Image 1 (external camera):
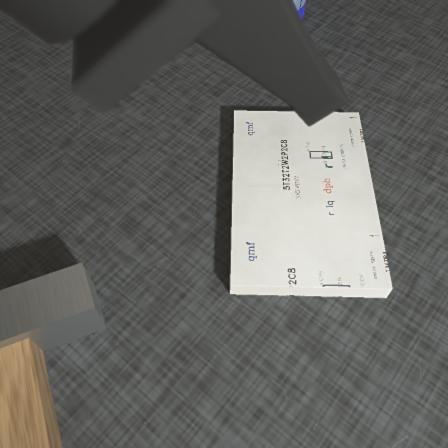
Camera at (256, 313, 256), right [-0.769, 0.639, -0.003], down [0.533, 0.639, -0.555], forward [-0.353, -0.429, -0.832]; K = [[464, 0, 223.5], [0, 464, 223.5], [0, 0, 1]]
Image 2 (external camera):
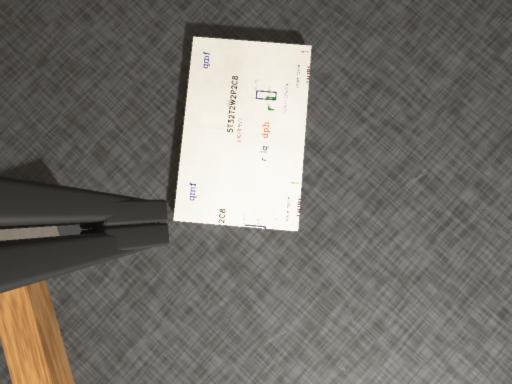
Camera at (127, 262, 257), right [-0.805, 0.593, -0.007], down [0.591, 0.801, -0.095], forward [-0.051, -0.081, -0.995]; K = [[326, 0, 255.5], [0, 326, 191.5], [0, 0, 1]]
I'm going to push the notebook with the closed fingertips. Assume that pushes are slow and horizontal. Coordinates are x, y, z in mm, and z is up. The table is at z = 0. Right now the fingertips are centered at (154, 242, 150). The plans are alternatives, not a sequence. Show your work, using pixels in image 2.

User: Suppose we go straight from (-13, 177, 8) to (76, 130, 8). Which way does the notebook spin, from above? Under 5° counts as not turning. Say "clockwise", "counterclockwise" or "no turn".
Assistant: Center of mass: (244, 133)
Path: (335, 33) to (211, 51)
Looking along the push, its line passes 69 mm right of the center of mass.
Pushing on the right turns it counterclockwise.
Answer: counterclockwise

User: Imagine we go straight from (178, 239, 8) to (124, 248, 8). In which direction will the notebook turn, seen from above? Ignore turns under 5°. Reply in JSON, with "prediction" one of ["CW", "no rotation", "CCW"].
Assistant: Center of mass: (244, 133)
Path: (185, 239) to (250, 206)
Looking along the push, its line passes 53 mm right of the center of mass.
Pushing on the right turns it counterclockwise.
Answer: {"prediction": "CCW"}

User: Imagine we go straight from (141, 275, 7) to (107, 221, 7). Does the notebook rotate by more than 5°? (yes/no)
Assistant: Center of mass: (244, 133)
Path: (253, 248) to (246, 165)
The line of the push goes through the center of mass.
That leaves almost no lever to turn it.
Answer: no
